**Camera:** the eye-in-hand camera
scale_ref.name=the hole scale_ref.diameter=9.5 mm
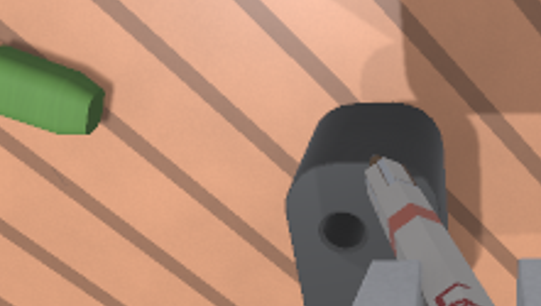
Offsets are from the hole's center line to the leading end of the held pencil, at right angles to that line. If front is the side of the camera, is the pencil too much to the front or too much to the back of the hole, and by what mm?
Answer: Too much to the front, 21 mm.

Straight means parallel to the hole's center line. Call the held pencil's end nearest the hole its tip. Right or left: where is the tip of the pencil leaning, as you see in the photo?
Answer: left

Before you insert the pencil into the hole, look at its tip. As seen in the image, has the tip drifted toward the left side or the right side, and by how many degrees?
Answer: The left side, 12 degrees

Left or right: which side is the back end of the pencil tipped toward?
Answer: Right

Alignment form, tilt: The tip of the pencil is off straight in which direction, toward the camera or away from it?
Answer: The tip is off straight by 11° away from the camera.

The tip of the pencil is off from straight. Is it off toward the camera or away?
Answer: away

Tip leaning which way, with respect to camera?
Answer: Away from the camera.

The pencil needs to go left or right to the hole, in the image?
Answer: Left
